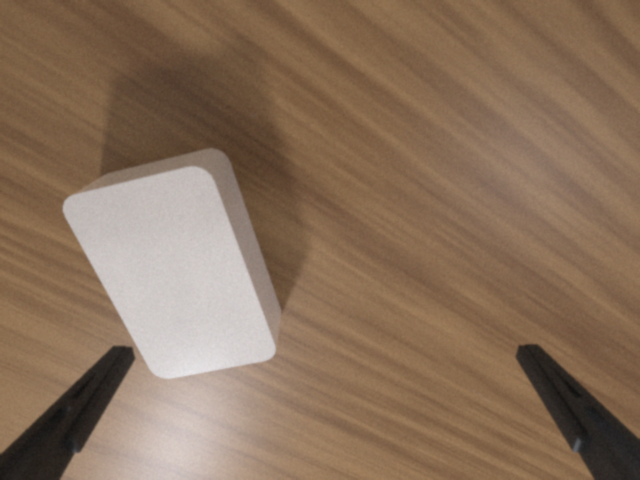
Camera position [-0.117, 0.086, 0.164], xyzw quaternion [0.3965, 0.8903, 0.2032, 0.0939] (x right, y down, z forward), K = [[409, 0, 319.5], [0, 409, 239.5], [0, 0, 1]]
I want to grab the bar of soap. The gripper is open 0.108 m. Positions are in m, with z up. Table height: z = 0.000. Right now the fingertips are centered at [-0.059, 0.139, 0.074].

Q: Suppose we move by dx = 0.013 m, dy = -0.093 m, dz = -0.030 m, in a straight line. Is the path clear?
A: Yes.

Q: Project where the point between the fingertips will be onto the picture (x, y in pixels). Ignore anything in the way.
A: [61, 142]

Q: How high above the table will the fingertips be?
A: 0.043 m

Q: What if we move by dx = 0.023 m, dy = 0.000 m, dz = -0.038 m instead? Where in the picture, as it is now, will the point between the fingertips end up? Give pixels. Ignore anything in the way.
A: [284, 318]

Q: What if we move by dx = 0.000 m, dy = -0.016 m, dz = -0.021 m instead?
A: [287, 279]

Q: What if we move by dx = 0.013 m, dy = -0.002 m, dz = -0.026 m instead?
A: [294, 319]

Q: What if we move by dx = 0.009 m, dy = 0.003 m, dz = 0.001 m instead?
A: [311, 378]

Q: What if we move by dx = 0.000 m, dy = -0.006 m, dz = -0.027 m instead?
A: [311, 288]

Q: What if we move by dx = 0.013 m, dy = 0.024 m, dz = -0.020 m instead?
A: [349, 371]

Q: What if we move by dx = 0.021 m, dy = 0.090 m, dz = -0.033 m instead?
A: [444, 436]
